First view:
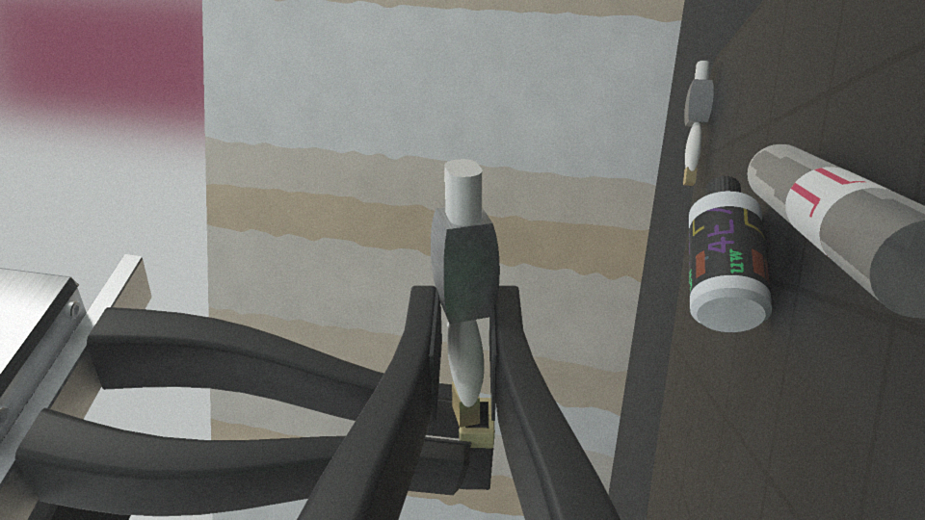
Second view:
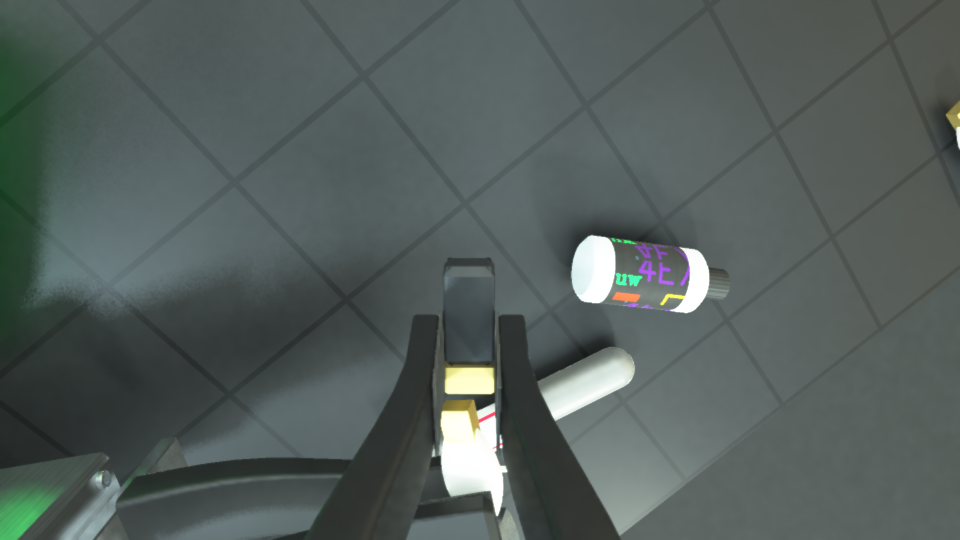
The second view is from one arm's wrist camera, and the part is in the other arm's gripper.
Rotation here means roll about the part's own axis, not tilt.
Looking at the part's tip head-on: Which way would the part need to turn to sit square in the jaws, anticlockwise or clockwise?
Anticlockwise

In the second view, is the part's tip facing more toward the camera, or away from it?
Toward
